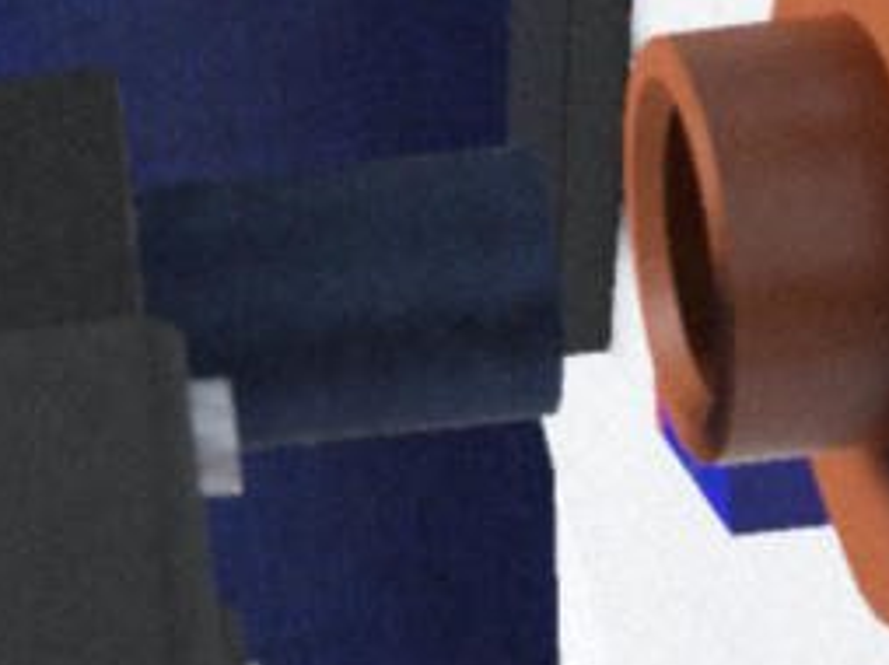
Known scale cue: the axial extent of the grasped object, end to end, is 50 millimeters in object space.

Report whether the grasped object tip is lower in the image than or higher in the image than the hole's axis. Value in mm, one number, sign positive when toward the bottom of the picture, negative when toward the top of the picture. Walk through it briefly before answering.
Leading end at (537, 280), hole at (671, 251)
Gap along the axis ≈ 8.6 mm
Pushed straight in, it lands at (676, 263)
Its miss has a component of 13.0 px toward the bottom of the picture
Scale that way ≈ 15.97 px/mm
Offset = 13.0 / 15.97 = 0.8 mm
=> 0.8
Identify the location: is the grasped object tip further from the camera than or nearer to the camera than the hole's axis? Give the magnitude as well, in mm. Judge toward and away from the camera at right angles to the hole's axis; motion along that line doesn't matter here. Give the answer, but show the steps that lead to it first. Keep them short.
Leading end at (537, 280), hole at (671, 251)
Gap along the axis ≈ 8.6 mm
Pushed straight in, it lands at (676, 263)
Its miss has a component of 2.9 px nearer to the camera
Scale that way ≈ 3.35 px/mm
Offset = 2.9 / 3.35 = 0.9 mm
=> 0.9 mm nearer
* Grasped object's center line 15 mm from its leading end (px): (298, 306)
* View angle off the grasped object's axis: 81 deg
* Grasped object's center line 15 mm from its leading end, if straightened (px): (298, 308)
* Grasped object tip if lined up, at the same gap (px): (533, 267)
